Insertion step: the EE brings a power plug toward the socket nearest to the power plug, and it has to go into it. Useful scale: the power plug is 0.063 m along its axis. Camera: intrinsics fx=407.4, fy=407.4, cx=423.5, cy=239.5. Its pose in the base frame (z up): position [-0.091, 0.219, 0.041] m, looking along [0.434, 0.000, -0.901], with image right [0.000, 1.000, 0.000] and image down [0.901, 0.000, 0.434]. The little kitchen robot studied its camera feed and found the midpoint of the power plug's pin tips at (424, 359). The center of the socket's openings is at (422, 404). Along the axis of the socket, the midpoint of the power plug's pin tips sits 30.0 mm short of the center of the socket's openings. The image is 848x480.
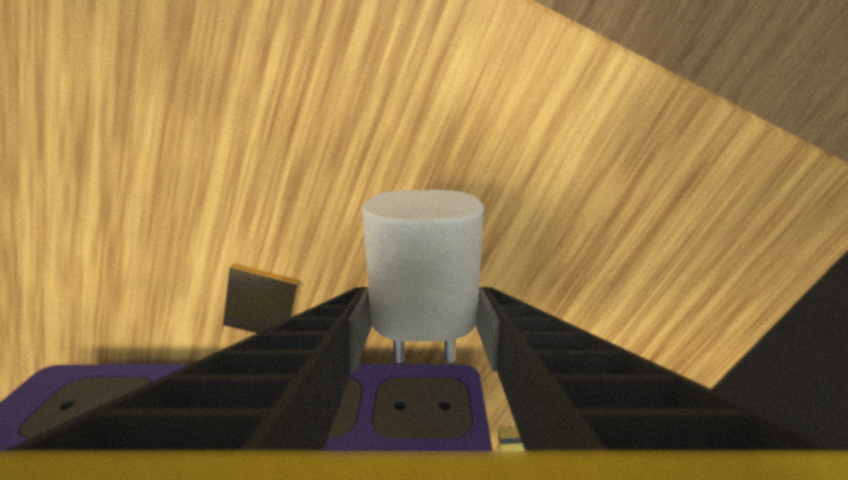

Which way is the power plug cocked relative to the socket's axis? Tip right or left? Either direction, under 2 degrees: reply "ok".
ok

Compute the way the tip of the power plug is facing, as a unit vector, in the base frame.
[1.00, 0.01, -0.01]

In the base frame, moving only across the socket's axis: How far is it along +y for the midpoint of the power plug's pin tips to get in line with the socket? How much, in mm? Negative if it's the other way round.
-1

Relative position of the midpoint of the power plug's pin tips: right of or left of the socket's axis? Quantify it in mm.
1 mm right

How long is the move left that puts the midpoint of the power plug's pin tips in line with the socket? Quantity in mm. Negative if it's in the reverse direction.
1

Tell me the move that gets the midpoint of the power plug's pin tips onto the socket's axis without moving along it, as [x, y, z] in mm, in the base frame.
[0.0, -0.8, -5.8]

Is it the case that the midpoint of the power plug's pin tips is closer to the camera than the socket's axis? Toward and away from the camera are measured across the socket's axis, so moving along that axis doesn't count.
yes

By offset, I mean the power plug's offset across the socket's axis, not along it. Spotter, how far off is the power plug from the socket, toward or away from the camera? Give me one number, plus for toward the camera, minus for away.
+6 mm

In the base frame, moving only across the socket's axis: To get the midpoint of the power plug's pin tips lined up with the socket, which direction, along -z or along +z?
-z

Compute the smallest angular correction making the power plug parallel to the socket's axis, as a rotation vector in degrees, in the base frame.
[0, 0, 0]

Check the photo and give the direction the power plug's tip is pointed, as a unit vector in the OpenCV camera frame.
[0.01, 0.90, 0.44]

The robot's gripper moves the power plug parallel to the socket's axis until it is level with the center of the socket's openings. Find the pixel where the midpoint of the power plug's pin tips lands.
(424, 416)

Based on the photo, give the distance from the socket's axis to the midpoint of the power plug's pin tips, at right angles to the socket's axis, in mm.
6
